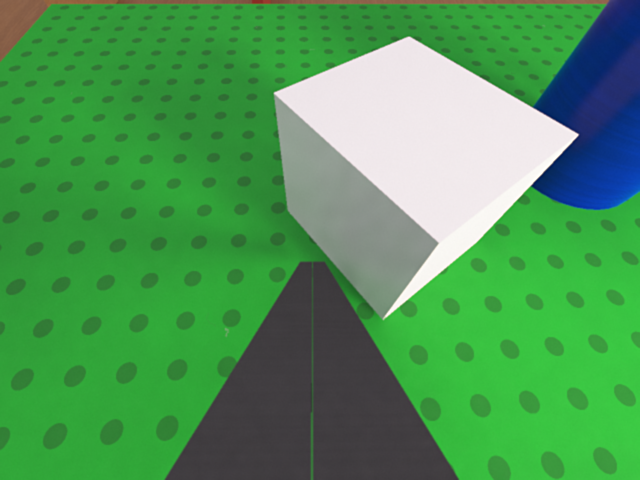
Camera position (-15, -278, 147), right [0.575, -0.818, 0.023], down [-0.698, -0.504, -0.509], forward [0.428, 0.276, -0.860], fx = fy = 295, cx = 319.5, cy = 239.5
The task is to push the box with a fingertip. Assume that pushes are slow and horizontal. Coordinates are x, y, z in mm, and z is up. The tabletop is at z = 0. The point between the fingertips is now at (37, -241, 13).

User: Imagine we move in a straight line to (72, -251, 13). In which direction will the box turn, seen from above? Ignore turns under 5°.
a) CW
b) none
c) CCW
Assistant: b

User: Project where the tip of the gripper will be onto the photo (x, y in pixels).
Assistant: (364, 229)

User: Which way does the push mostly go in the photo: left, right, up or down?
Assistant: right

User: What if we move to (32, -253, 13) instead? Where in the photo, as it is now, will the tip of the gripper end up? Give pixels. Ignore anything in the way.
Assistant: (325, 287)
